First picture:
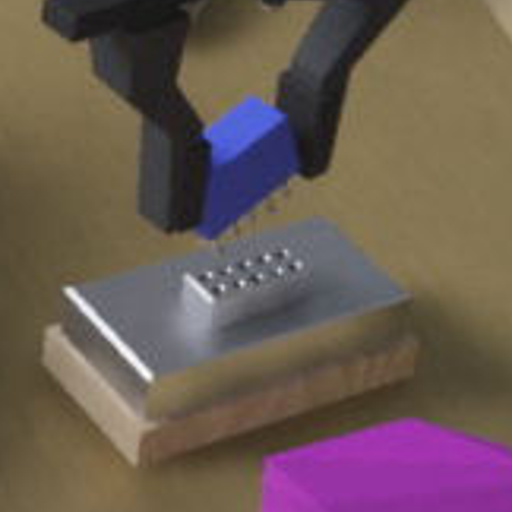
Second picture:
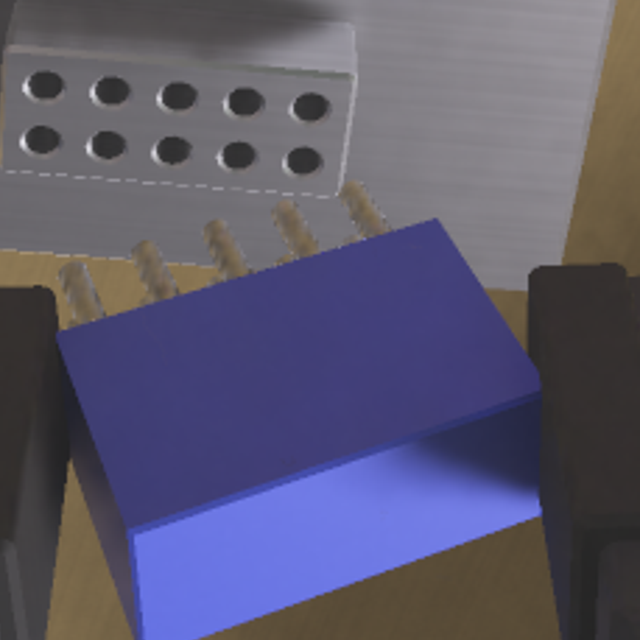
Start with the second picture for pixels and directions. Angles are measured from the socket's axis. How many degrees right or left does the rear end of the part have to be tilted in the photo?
21° left.
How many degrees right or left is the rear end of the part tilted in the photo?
21° right.
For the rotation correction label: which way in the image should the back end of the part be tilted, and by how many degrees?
Left, 21°
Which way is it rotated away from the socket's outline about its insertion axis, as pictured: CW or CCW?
CCW
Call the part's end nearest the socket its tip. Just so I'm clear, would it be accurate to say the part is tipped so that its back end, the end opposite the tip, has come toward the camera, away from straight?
No
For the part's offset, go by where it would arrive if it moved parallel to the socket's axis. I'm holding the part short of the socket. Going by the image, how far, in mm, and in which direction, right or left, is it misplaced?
3.7 mm, right
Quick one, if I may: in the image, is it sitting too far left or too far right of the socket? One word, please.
right
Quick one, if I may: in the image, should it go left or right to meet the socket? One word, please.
left
